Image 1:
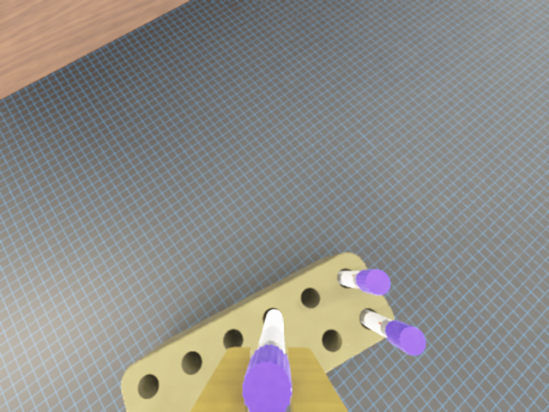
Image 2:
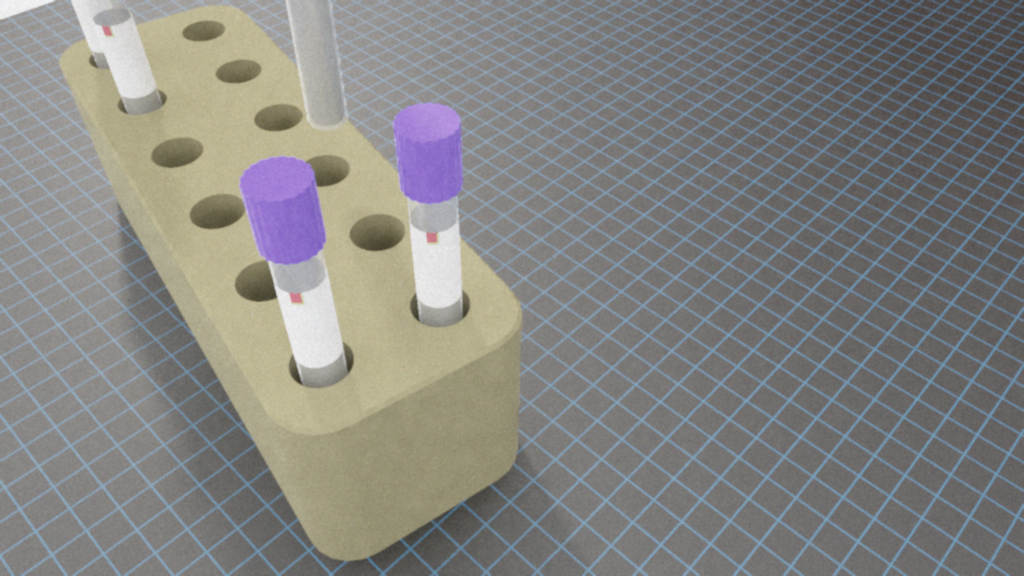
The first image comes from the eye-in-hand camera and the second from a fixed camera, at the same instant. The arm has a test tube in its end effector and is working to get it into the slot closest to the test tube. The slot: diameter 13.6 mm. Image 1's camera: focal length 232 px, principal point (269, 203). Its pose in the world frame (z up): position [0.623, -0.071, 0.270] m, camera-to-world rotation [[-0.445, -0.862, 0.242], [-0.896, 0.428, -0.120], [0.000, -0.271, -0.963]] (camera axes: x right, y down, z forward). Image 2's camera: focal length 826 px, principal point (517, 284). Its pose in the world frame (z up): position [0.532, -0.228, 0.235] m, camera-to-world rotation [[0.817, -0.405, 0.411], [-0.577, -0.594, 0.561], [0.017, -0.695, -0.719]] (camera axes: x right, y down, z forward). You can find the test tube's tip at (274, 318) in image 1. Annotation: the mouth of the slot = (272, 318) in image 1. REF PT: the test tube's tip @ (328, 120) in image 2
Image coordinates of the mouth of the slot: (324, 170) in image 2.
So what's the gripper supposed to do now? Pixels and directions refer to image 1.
Swing the test tube's rear end 2° right, pivoting on its leading end. Shift the test tube 3.3 mm down in the image. Then guide it straight in.
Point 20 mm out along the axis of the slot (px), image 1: (273, 325)
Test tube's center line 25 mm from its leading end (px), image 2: (312, 26)
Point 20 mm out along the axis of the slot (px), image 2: (312, 106)
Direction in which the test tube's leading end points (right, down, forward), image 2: [-0.02, 0.73, 0.69]
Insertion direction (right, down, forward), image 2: [-0.02, 0.70, 0.72]
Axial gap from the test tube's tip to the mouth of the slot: 16.0 mm
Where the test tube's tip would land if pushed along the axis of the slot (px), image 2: (337, 171)
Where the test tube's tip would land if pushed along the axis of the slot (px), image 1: (274, 313)
